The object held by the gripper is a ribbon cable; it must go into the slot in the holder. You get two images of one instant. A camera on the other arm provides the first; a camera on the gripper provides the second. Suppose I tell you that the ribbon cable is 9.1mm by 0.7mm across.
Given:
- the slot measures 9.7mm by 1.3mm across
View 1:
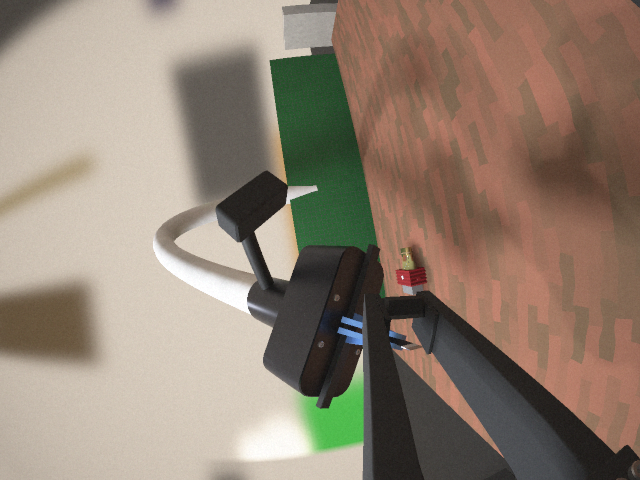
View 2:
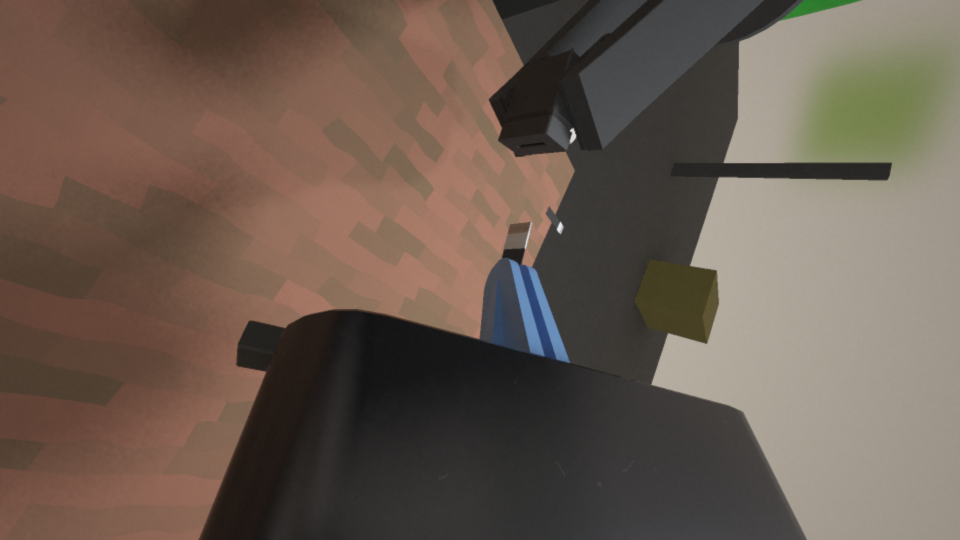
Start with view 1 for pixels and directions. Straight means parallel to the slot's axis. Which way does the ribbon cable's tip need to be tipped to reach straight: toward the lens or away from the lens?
Toward the lens, by 14°.

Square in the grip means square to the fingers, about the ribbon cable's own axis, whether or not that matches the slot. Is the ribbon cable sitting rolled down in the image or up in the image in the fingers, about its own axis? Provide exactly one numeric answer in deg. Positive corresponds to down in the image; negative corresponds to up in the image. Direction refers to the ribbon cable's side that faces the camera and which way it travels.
24

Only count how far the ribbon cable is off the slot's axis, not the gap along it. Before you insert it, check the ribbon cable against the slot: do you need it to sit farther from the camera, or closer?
Closer

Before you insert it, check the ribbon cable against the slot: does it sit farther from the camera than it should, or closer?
Farther

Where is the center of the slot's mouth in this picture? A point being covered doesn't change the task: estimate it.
(392, 309)

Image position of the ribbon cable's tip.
(416, 348)

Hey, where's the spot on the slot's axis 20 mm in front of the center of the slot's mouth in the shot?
(383, 310)

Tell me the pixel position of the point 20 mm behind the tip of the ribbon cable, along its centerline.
(399, 342)

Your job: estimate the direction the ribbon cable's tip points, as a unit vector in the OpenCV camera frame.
[0.23, -0.15, -0.96]

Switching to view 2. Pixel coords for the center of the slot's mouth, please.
(530, 145)

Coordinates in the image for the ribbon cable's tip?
(520, 223)

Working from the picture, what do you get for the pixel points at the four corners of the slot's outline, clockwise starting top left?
(517, 146), (542, 142), (545, 145), (519, 148)

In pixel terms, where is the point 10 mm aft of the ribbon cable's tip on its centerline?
(514, 249)

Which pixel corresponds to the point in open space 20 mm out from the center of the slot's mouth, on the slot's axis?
(508, 214)

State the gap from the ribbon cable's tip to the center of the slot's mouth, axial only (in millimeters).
16

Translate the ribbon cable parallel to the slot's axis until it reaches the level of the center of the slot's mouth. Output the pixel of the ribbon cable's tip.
(534, 181)

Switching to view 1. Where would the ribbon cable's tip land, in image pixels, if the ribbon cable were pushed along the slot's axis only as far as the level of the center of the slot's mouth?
(426, 351)

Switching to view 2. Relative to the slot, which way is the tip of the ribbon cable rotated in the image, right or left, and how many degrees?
Left, 3 degrees

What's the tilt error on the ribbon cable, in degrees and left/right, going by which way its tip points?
3° left
